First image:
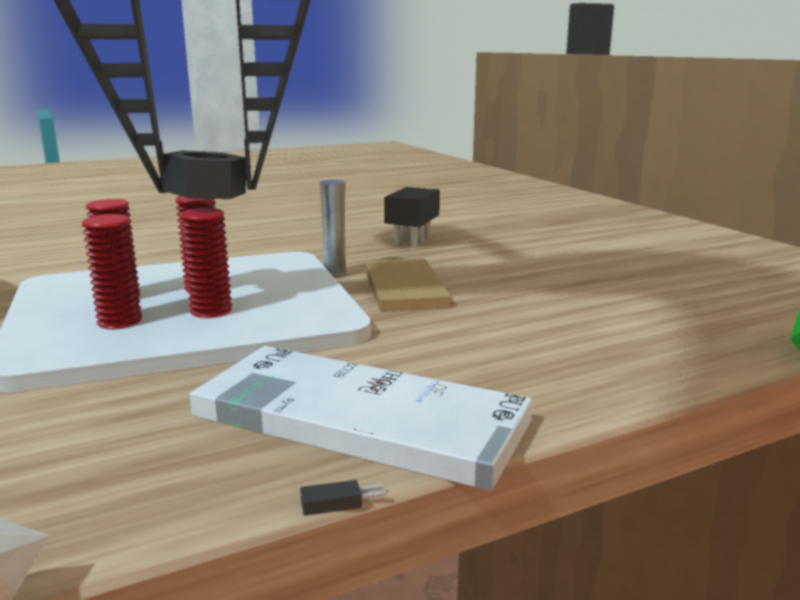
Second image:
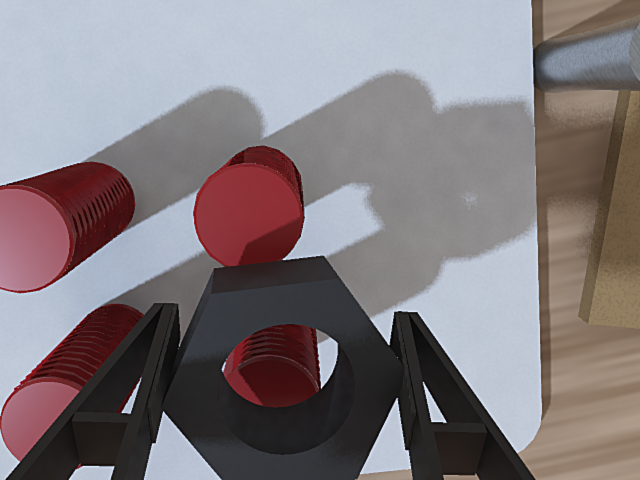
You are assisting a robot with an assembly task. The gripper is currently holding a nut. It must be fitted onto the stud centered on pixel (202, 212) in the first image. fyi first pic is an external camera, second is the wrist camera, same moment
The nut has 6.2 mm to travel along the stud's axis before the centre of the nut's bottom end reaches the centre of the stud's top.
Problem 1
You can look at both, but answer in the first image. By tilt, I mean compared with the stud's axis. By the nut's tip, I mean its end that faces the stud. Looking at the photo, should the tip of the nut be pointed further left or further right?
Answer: It should be pointed further right.
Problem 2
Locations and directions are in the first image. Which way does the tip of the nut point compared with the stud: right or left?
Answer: Left
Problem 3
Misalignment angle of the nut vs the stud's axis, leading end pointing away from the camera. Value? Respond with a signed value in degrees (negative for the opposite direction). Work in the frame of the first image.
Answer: -1
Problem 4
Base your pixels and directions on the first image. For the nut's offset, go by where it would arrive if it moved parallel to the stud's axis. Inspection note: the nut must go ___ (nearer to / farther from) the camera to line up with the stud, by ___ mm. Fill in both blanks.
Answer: Nearer to, 13.0 mm
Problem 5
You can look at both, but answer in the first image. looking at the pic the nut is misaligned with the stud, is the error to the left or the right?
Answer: to the right
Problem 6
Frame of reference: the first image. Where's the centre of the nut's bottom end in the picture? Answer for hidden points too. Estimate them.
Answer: (205, 192)
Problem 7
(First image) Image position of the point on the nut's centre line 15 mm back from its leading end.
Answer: (205, 159)
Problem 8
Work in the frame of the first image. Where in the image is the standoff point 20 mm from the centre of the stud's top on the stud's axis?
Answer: (198, 167)
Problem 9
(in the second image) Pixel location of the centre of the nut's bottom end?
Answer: (279, 351)
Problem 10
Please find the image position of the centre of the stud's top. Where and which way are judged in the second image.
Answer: (269, 406)
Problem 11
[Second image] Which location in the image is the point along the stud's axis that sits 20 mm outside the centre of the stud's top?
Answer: (264, 462)
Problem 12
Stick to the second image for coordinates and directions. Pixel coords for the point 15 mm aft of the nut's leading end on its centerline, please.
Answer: (286, 385)
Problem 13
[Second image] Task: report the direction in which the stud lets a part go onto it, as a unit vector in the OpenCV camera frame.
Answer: [-0.04, -0.20, 0.98]
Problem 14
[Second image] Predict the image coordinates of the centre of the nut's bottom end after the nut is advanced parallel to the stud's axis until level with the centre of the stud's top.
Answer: (279, 339)
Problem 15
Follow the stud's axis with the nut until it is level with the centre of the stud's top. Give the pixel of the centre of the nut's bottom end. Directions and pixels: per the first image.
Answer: (206, 205)
